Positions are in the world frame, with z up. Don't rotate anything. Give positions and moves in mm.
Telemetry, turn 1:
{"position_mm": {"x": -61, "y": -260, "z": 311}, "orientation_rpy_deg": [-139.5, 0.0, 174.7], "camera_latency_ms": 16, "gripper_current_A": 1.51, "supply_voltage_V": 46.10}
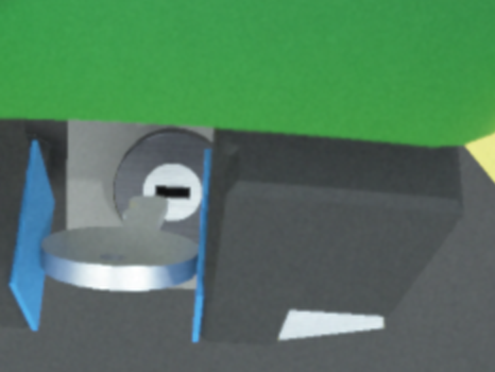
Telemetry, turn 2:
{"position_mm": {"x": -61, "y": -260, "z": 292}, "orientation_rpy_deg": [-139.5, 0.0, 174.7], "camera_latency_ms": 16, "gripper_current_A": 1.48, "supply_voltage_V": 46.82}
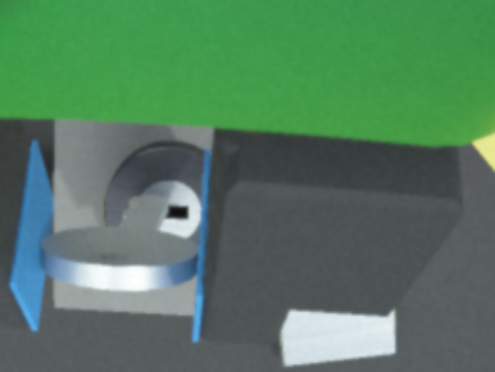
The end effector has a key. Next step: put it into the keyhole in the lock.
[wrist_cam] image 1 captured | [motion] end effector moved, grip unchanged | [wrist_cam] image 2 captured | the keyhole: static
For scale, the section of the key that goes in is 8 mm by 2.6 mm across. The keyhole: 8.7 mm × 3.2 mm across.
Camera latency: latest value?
16 ms
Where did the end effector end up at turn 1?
{"x": -61, "y": -260, "z": 311}
